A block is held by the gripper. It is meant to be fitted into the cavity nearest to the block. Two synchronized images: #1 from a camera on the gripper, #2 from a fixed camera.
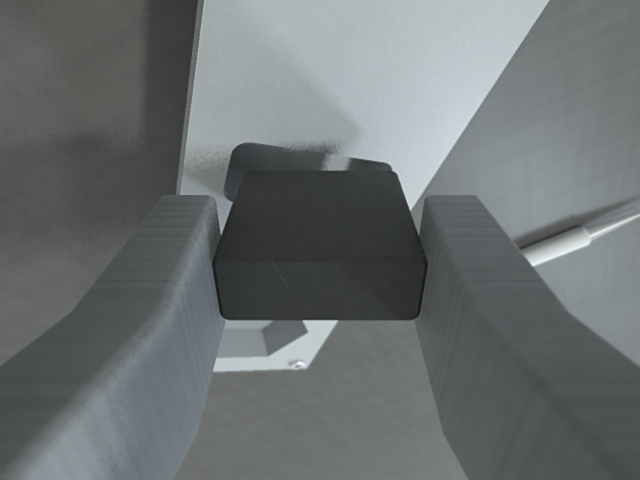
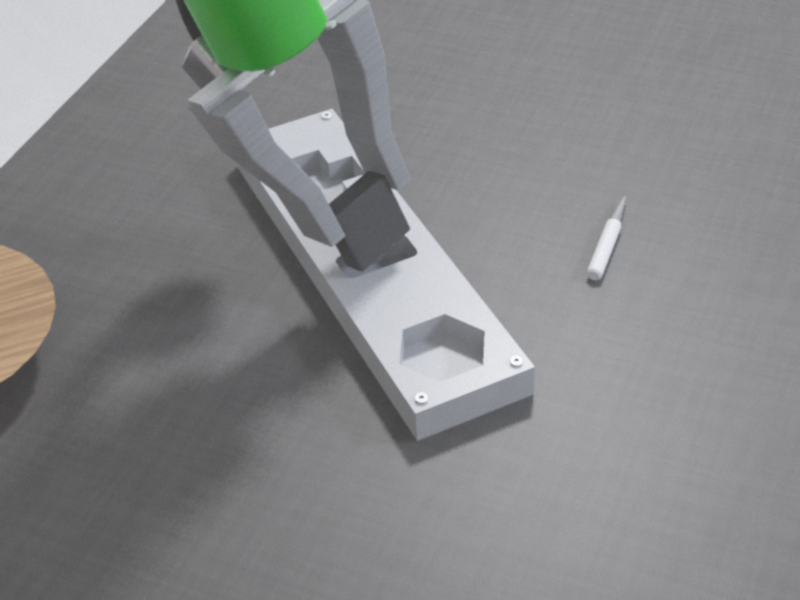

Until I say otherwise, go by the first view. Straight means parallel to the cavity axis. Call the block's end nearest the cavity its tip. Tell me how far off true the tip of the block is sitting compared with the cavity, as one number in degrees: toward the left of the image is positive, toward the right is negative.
-7°
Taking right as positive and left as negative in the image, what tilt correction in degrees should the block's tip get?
-7°
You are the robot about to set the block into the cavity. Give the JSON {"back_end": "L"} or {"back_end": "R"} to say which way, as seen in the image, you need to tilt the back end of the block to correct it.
{"back_end": "R"}
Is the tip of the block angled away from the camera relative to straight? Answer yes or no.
yes
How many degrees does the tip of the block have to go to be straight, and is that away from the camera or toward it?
19°, toward the camera
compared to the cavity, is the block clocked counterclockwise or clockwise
counterclockwise
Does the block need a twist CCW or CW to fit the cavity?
It needs a 17° twist CW.
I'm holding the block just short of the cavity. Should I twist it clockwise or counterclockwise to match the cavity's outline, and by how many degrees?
Clockwise, 17 degrees.
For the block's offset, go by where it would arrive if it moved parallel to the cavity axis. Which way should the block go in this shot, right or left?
It should go left.
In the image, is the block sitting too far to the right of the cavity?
Yes
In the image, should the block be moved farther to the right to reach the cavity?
No
